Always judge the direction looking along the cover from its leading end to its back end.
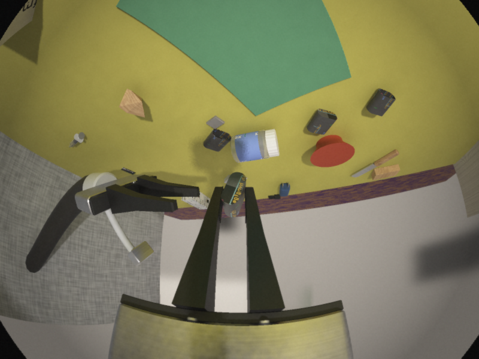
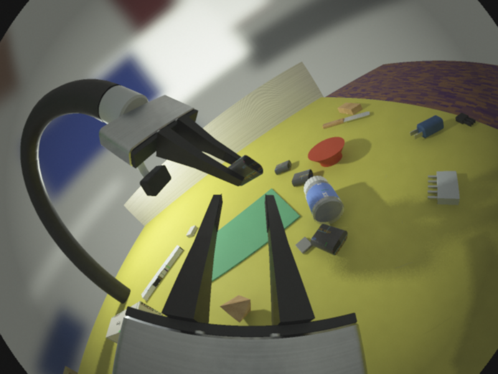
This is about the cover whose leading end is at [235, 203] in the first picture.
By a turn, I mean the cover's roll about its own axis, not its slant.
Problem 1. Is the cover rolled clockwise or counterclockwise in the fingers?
counterclockwise
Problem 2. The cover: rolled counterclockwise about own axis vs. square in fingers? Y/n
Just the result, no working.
yes
